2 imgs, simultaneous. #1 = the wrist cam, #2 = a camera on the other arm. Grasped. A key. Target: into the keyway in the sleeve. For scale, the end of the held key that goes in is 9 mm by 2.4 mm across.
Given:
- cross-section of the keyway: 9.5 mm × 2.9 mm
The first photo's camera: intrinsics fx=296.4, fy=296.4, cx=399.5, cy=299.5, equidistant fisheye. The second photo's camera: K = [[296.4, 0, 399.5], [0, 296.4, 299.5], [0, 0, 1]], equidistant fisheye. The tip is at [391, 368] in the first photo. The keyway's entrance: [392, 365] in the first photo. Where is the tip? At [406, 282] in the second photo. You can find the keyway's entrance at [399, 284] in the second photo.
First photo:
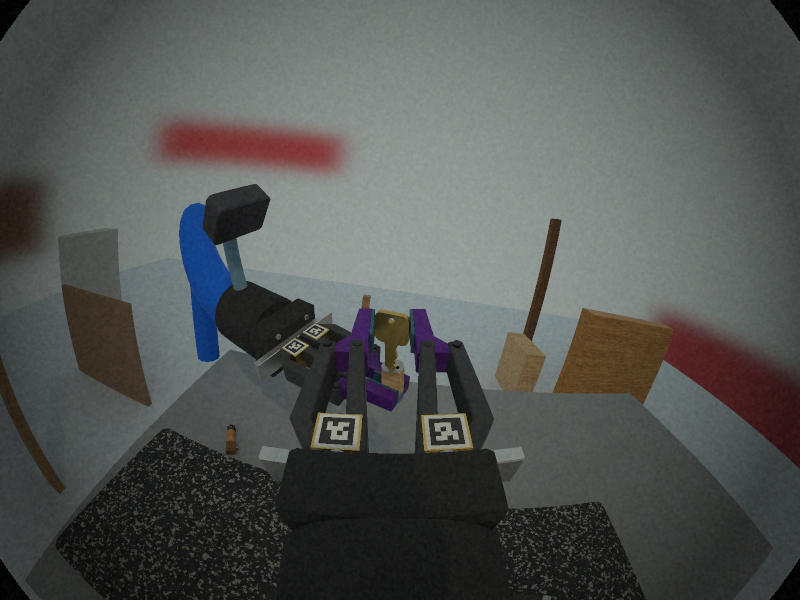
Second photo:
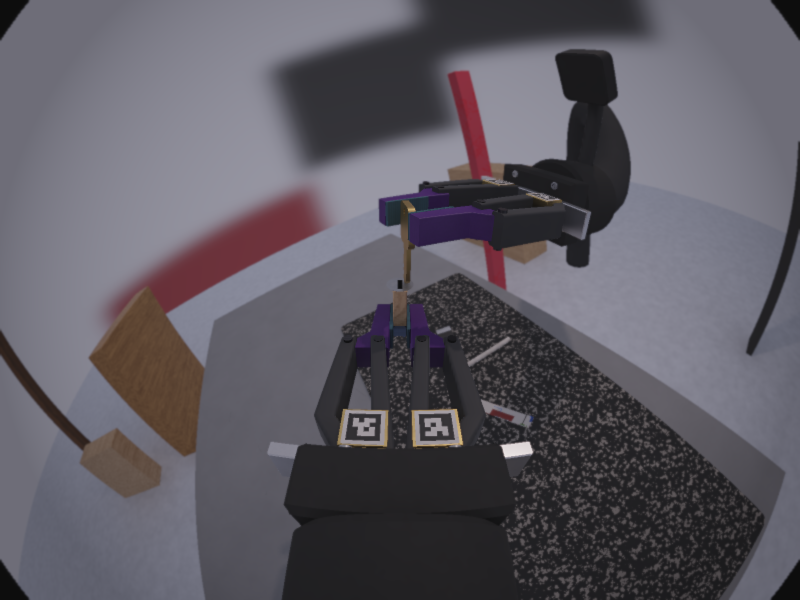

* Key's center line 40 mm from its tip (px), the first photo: [392, 319]
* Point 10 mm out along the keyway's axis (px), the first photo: [392, 354]
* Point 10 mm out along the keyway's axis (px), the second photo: [399, 268]
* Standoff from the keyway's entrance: 0.6 mm
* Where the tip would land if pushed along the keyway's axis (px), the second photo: [406, 283]
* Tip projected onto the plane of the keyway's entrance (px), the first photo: [391, 369]

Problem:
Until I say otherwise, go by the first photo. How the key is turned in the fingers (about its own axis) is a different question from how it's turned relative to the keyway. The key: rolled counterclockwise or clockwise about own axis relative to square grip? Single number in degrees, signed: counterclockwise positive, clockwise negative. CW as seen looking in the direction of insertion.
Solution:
-19

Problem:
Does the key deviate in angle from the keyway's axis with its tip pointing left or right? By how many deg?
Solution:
0°

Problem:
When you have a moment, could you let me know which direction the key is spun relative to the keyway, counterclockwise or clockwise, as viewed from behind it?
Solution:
Counterclockwise

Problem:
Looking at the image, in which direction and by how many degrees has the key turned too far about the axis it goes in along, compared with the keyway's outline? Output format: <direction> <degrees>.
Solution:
counterclockwise 10

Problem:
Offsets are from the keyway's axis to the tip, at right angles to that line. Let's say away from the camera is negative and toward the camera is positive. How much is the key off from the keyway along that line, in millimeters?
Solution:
+3.8 mm

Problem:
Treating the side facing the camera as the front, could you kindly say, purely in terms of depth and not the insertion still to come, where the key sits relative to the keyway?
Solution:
In front of it

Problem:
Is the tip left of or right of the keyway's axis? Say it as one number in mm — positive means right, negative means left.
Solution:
-0.6

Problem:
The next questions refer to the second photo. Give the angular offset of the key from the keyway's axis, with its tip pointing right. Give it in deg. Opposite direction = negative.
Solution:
0

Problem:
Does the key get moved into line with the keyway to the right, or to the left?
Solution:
left
